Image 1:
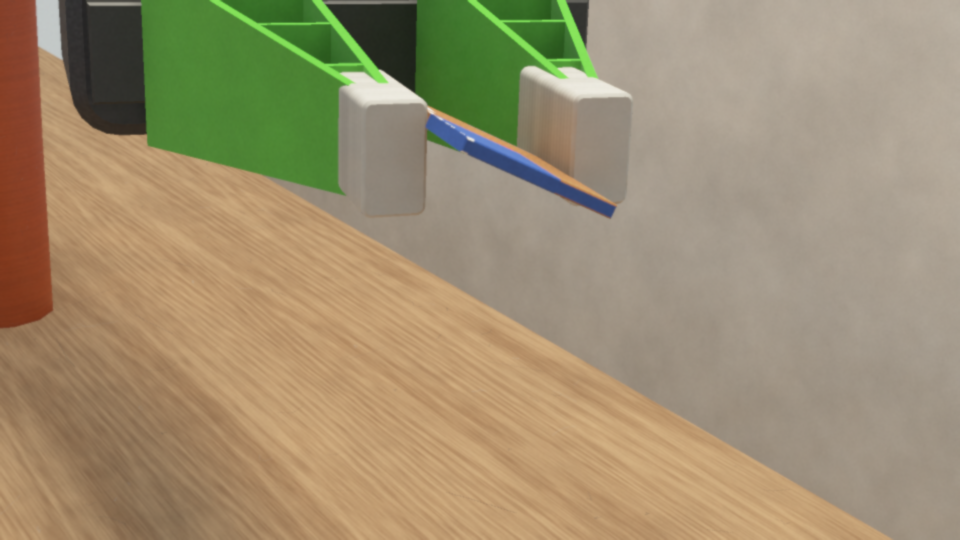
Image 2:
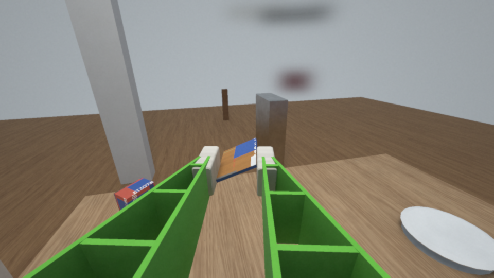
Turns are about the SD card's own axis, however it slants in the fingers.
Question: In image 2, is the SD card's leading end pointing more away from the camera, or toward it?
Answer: Away
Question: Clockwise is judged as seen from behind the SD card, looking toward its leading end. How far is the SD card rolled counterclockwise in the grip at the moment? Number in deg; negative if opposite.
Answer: 25.3
